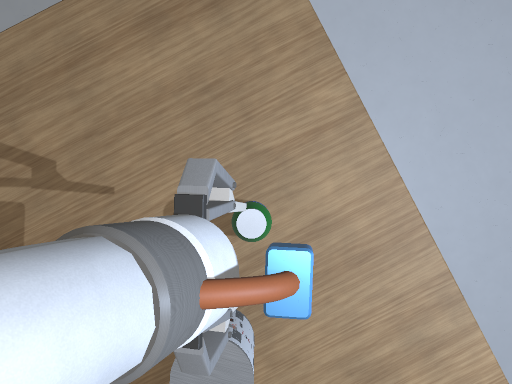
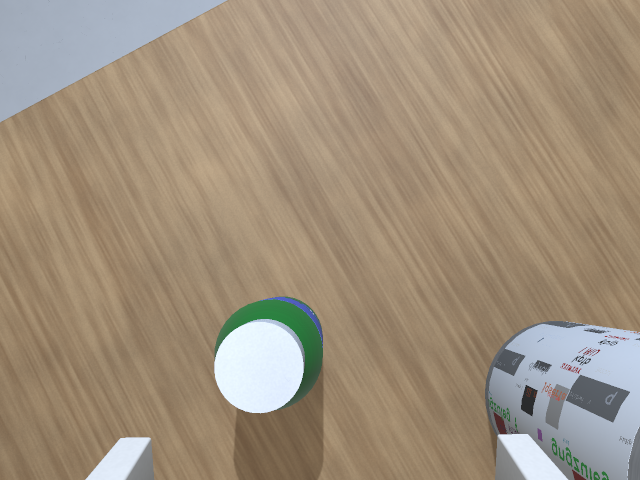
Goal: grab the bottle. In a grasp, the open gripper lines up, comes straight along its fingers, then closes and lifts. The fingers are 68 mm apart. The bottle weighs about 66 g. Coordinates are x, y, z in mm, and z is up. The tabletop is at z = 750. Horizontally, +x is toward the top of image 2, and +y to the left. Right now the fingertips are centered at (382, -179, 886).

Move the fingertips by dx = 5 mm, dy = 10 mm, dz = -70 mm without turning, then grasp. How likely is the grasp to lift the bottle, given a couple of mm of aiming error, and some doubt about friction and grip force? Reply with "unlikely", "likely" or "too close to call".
too close to call

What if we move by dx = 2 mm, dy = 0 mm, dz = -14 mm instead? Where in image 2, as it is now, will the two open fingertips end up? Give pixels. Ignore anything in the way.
(176, 441) and (472, 438)
